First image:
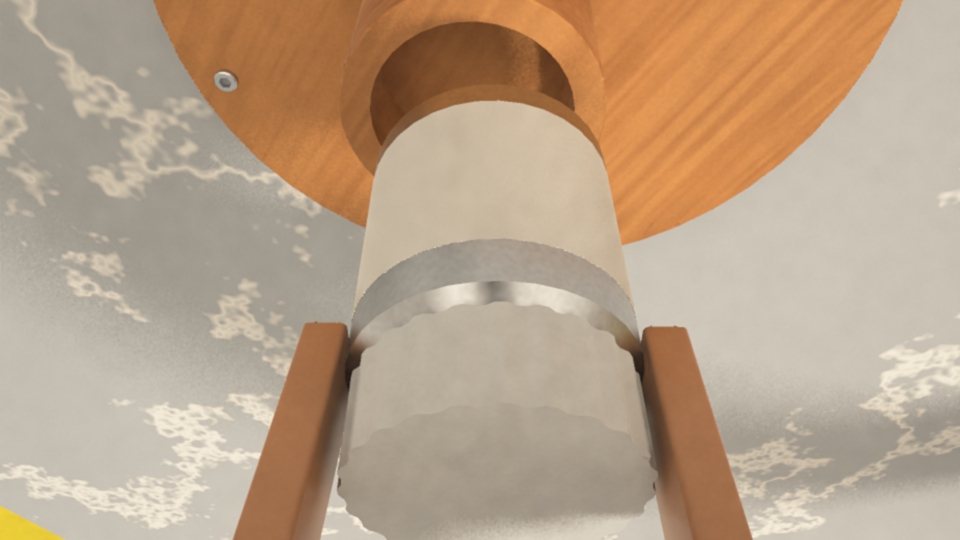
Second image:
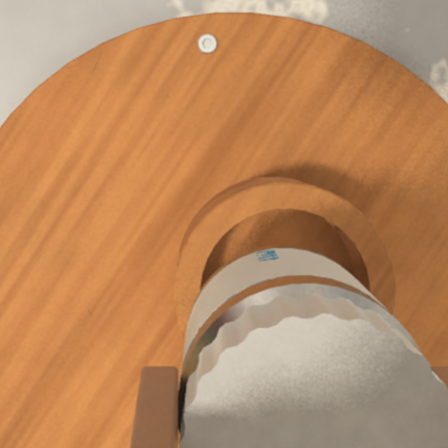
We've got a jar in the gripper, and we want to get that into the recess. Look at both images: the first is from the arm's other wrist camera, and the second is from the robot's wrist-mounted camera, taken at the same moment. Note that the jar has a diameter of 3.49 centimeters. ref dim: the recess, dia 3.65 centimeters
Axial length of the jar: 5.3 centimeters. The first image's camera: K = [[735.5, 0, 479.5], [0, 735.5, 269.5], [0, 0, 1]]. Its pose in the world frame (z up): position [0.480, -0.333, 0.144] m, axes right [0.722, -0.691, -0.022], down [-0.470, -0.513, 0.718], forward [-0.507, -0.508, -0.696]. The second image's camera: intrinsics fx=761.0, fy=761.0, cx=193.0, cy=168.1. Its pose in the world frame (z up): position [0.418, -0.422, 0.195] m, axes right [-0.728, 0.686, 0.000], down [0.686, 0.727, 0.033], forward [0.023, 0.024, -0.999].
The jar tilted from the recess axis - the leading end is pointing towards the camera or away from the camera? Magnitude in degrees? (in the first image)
0°

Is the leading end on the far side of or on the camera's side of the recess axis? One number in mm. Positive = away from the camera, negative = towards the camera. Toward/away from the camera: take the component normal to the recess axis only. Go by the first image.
-4

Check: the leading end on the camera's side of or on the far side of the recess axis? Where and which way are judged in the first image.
camera's side
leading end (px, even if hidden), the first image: (490, 176)
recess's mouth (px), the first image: (472, 117)
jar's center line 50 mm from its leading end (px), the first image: (496, 468)
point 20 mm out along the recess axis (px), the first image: (468, 188)
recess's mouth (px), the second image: (285, 293)
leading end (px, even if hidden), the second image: (280, 336)
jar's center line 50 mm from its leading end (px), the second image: (317, 444)
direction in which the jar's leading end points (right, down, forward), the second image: [0.03, -0.04, 1.00]
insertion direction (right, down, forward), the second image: [0.00, -0.03, 1.00]
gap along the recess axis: 22 mm
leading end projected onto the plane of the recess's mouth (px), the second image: (268, 311)
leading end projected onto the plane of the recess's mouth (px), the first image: (491, 98)
